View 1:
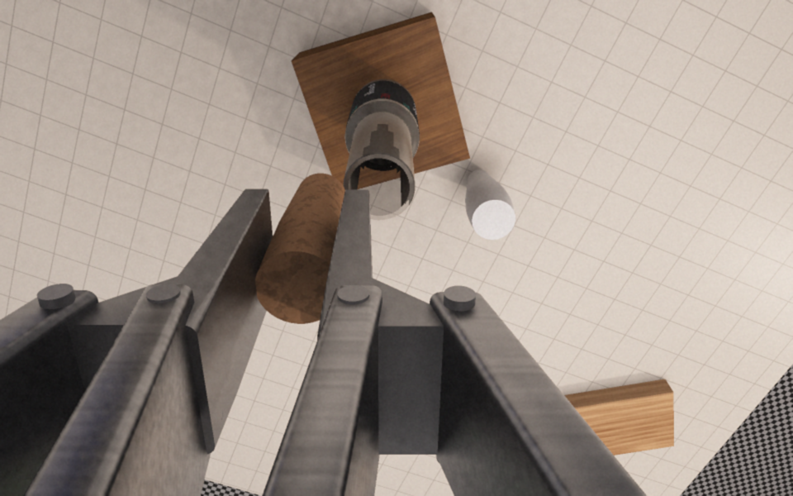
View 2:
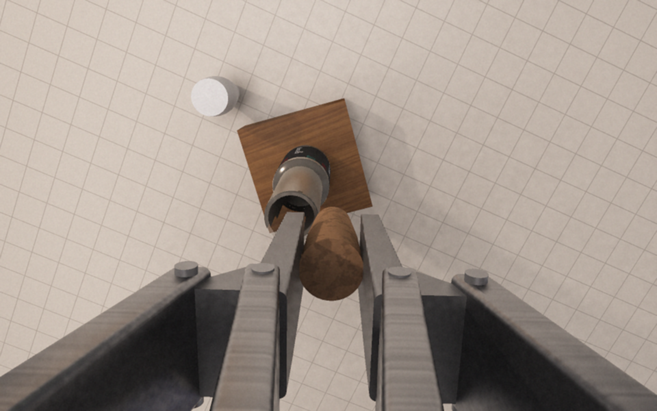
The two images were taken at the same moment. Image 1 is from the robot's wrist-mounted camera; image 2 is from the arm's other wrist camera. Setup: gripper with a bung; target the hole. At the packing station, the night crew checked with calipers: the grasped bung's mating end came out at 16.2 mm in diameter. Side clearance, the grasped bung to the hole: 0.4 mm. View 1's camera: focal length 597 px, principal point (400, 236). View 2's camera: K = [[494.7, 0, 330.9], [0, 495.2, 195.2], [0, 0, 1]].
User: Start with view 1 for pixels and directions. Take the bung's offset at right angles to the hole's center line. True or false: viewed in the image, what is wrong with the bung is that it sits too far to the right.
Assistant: False
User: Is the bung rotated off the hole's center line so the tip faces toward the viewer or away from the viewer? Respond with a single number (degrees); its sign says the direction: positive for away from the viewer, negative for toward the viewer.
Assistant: -3
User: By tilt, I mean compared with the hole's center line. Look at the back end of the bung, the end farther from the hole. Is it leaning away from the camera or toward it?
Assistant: Away
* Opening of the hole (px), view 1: (379, 187)
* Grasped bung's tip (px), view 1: (321, 195)
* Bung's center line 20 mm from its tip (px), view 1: (313, 229)
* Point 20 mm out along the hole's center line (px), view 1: (377, 216)
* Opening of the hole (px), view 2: (291, 217)
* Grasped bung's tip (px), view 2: (332, 224)
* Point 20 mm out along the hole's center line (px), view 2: (285, 235)
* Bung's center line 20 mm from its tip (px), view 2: (332, 241)
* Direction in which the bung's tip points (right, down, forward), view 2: [0.01, -0.20, 0.98]
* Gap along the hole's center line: 6.7 mm
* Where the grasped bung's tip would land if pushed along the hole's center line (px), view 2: (332, 219)
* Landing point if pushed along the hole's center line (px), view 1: (324, 186)
